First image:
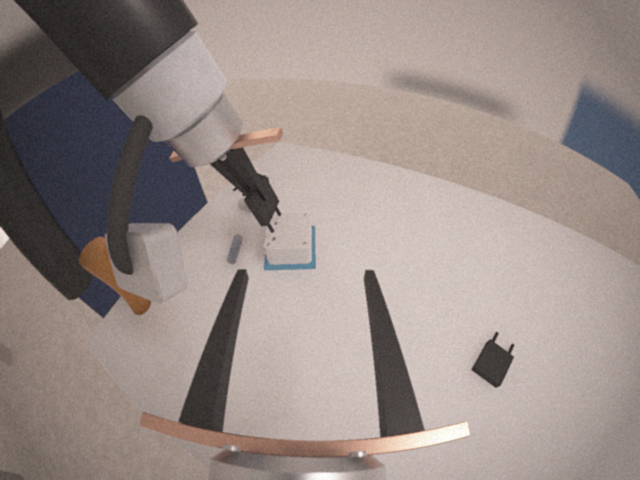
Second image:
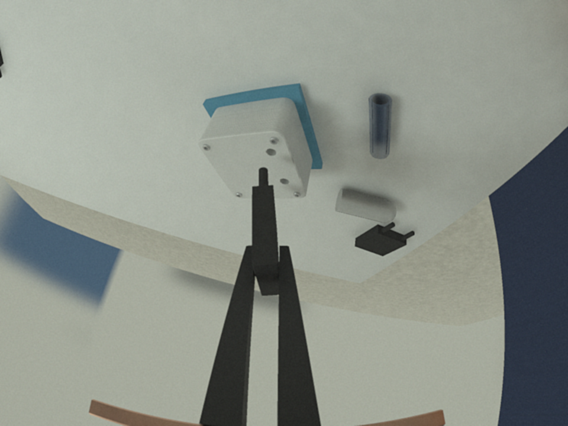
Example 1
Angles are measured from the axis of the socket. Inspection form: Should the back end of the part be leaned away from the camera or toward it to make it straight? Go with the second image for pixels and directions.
The back end should be leaned 8° away from the camera.

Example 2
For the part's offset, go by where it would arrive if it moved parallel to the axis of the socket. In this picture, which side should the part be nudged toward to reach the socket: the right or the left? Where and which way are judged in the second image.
It should be nudged toward the right.

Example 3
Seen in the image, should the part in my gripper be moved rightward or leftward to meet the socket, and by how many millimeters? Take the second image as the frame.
Rightward, 4 mm

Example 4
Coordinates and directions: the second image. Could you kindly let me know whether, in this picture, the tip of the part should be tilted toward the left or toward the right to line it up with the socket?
The tip should be tilted toward the right.

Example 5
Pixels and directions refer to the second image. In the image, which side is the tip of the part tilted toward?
Left

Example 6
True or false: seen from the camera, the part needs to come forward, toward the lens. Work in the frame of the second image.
True

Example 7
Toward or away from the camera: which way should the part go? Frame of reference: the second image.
Toward the camera

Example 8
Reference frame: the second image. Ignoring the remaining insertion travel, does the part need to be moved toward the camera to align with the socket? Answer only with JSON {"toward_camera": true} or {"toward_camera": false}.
{"toward_camera": true}

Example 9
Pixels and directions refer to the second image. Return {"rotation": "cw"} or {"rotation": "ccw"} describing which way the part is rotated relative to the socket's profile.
{"rotation": "cw"}

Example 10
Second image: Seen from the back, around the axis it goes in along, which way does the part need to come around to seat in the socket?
Counterclockwise

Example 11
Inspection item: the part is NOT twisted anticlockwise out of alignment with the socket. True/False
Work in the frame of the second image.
True
